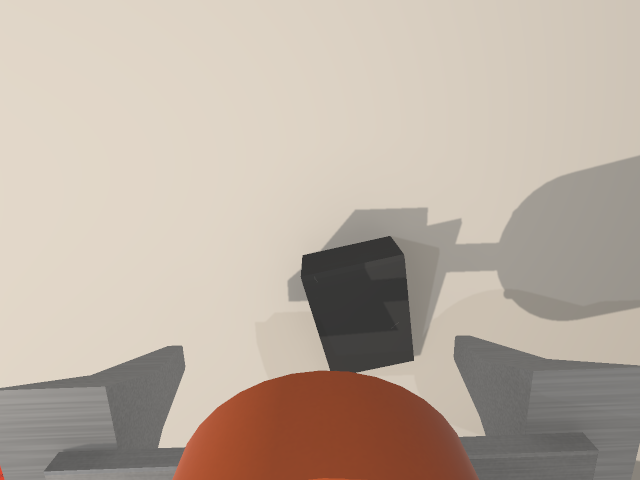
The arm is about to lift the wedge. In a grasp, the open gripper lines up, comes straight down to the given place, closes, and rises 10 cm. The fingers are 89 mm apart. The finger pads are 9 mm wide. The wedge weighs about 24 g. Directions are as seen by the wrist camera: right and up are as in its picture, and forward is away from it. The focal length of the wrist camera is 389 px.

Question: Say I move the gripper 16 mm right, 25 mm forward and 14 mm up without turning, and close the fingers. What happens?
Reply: It's held firmly, and lifts cleanly.

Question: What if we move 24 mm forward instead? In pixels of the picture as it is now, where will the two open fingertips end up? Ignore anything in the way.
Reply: (205, 338) and (433, 330)

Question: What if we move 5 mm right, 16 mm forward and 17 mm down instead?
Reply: (211, 388) and (451, 380)
